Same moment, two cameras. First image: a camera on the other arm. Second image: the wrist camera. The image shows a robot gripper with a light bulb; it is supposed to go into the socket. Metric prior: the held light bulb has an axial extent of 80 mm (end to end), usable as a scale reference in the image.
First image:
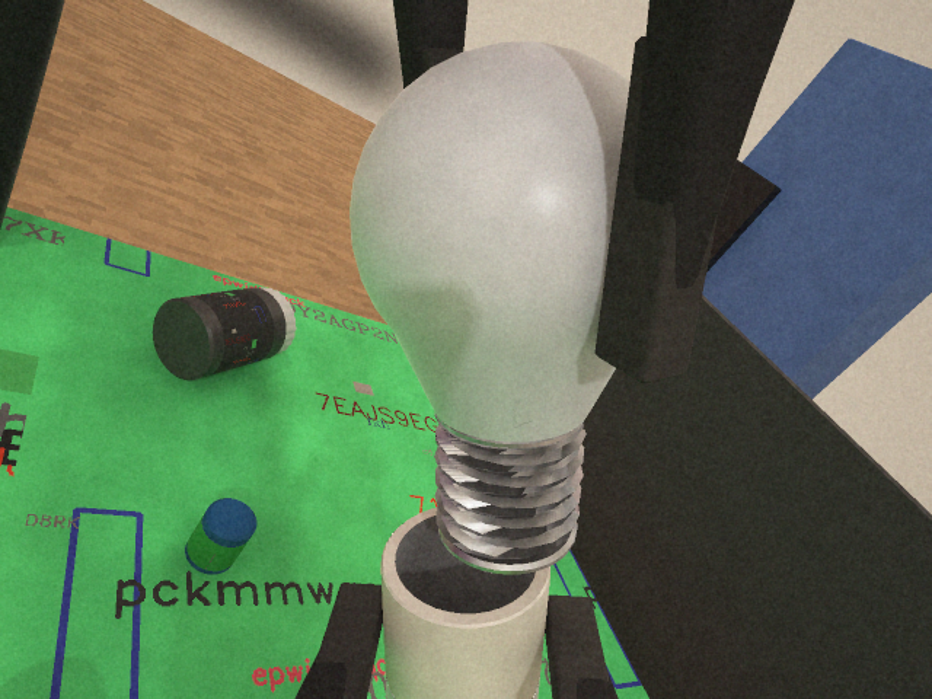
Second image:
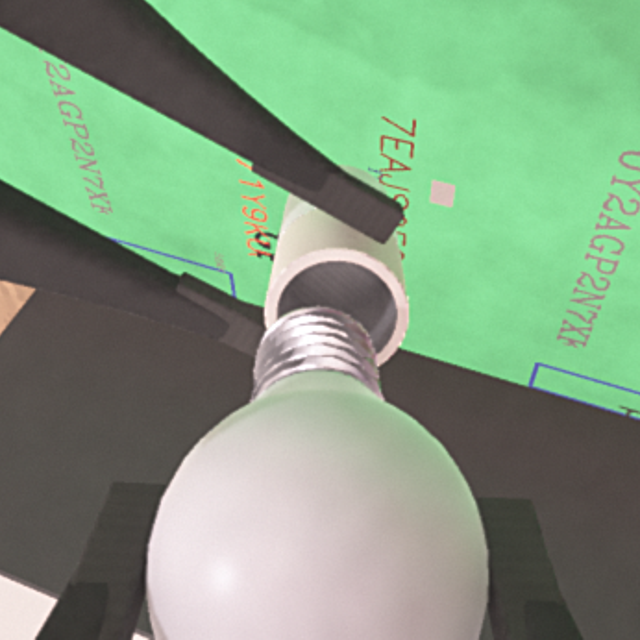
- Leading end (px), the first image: [506, 528]
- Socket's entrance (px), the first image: [465, 556]
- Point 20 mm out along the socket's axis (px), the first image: [468, 468]
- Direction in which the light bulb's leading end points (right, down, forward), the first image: [0.00, 0.93, 0.37]
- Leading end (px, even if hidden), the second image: [316, 357]
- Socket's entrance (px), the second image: [336, 315]
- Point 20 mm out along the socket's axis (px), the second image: [335, 364]
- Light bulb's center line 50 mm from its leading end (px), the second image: [318, 529]
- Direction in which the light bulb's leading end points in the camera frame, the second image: [-0.03, -0.32, 0.95]
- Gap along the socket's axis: 8 mm
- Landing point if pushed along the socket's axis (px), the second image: [317, 339]
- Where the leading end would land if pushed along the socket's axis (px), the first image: [504, 560]
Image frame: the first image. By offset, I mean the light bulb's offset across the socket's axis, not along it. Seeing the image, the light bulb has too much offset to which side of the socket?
The right
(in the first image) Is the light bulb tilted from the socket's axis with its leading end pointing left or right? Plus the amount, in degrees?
Right, 1 degree
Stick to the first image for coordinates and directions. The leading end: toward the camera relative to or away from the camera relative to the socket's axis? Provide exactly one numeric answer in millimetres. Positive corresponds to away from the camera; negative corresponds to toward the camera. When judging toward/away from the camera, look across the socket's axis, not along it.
0
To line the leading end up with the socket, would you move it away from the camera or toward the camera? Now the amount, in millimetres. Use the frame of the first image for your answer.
0 mm
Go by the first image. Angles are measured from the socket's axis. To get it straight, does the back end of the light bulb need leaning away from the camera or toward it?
Toward the camera
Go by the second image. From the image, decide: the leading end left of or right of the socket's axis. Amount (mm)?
Left, 4 mm
